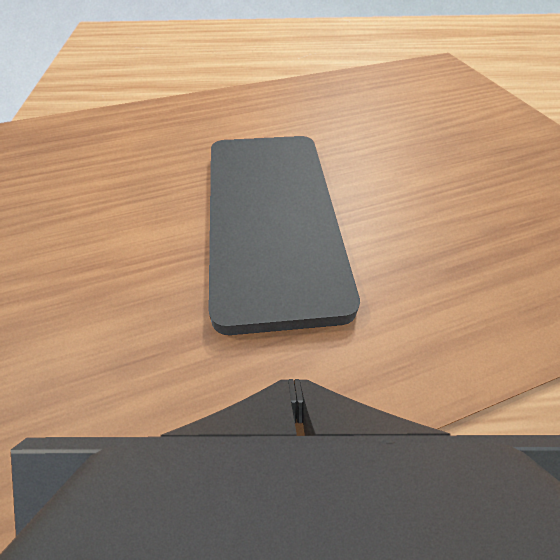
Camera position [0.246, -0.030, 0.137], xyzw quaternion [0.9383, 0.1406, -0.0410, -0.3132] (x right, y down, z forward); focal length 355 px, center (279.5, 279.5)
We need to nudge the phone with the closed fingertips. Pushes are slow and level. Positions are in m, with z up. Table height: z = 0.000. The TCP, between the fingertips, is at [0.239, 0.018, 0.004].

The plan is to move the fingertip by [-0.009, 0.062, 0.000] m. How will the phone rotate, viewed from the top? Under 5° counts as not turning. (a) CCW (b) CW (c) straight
a

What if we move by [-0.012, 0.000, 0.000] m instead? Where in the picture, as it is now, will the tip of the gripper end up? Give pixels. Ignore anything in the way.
[263, 379]

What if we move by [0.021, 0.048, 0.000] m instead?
[367, 301]

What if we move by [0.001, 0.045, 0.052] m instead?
[340, 208]
